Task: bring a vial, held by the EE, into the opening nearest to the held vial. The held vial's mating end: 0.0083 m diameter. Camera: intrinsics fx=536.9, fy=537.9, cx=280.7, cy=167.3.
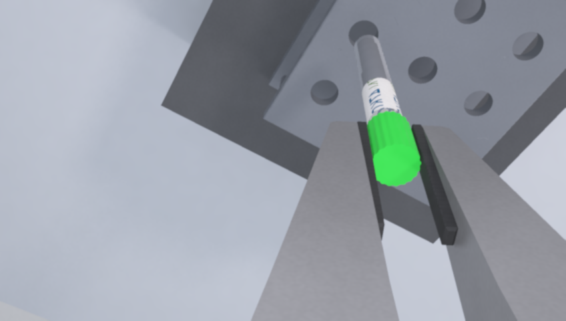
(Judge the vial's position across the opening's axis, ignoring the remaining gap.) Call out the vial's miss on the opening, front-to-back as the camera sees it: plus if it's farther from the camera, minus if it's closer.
-0.7 mm

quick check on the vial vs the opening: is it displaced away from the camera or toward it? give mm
toward the camera, 0.7 mm
